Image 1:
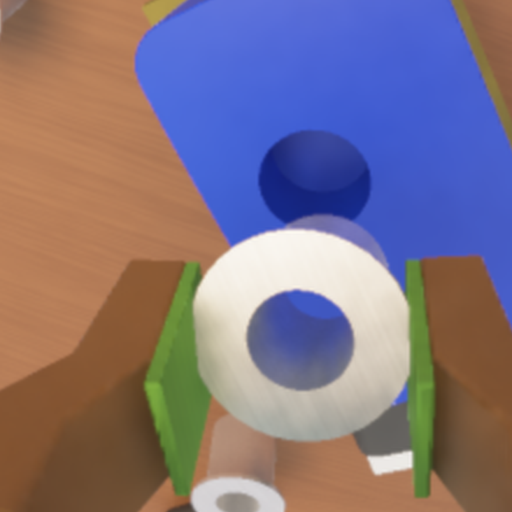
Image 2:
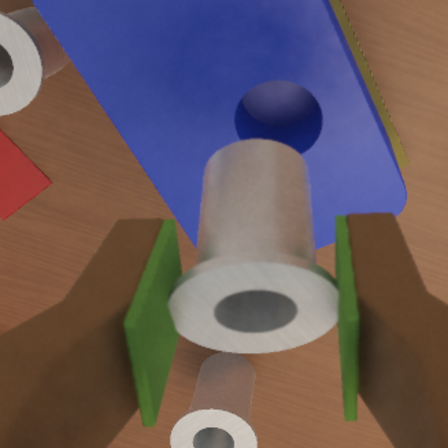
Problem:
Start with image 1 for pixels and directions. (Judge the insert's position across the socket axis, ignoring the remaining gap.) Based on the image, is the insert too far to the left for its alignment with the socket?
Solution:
No
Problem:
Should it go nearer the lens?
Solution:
Yes
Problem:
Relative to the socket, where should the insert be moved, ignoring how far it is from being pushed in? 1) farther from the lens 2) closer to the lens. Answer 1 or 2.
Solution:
2
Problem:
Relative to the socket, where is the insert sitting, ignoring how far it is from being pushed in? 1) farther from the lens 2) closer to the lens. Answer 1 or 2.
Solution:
1
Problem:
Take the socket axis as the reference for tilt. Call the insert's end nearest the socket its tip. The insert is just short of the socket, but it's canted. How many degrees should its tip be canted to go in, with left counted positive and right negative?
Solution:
+5°
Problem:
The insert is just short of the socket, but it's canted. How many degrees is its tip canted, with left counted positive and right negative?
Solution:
-5°
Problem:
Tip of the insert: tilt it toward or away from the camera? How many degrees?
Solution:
Toward, 16°
